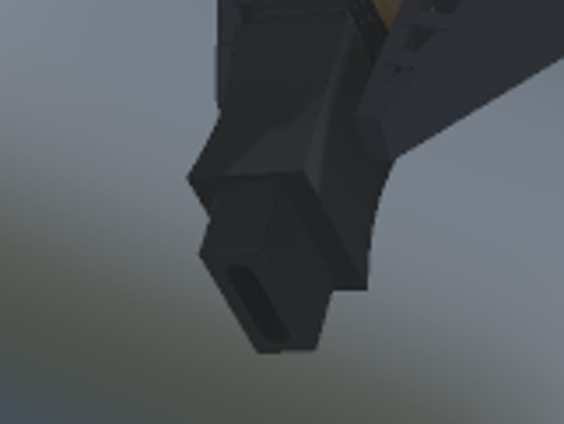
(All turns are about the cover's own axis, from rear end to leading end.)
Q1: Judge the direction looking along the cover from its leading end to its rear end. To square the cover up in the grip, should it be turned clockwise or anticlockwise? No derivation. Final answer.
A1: Clockwise
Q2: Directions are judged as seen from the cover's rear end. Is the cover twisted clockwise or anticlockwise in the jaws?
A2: Clockwise
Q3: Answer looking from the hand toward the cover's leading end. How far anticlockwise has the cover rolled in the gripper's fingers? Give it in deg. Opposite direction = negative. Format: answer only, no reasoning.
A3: -6
